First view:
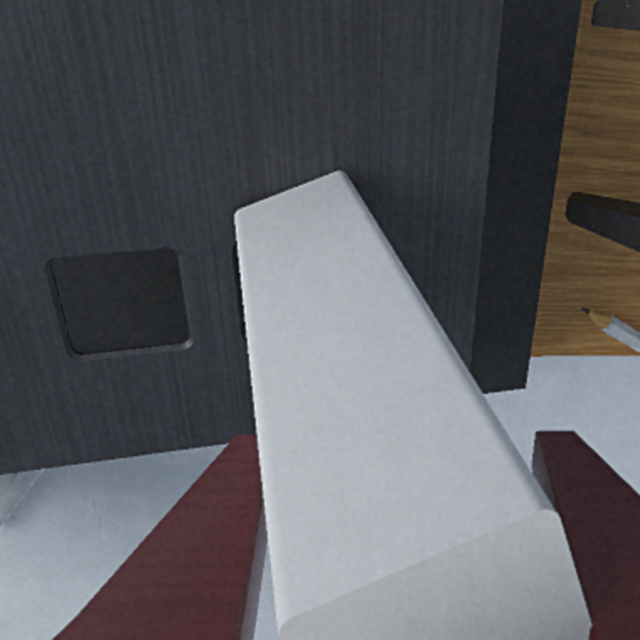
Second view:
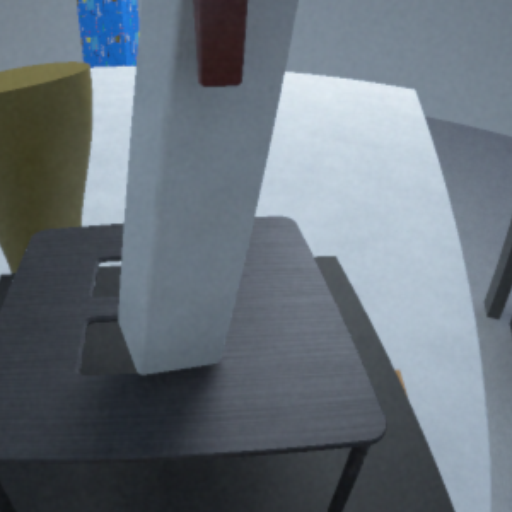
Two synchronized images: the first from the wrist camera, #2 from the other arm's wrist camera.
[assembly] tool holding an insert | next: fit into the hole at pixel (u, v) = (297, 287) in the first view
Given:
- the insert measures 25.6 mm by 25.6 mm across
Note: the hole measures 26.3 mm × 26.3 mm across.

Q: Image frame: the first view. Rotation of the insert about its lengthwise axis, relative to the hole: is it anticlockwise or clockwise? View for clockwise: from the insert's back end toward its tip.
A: Anticlockwise
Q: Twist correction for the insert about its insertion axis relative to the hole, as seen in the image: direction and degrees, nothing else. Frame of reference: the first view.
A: clockwise 17.1°
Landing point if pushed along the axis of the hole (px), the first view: x=308, y=235
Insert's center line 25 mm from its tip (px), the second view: x=178, y=269
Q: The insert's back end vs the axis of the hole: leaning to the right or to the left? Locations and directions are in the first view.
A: Right
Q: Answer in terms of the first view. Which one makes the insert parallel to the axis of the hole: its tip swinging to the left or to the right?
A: Right
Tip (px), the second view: x=168, y=339
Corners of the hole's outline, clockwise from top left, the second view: x=87, y=318, x=166, y=314, x=167, y=369, x=77, y=373
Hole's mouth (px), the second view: x=124, y=342
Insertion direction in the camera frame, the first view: [-0.19, -0.50, 0.84]
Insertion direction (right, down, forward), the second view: [0.06, 0.76, 0.64]
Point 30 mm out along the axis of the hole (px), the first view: x=313, y=373
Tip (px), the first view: x=309, y=241
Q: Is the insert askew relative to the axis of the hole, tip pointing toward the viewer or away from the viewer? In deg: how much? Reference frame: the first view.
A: Away, 9.0 deg
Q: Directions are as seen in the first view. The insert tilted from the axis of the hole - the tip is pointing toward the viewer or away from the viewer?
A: Away
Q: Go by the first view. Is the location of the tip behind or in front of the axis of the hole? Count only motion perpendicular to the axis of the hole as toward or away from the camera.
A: In front
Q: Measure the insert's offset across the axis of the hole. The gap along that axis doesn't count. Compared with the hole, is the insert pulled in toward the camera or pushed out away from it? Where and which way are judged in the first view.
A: Pulled in
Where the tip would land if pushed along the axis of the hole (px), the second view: x=168, y=346
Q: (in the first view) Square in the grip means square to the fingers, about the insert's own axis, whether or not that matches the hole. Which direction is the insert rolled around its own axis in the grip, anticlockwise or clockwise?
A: Anticlockwise
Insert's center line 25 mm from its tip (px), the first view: x=326, y=289
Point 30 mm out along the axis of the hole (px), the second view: x=112, y=259
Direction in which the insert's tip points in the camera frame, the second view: [-0.10, 0.75, 0.66]
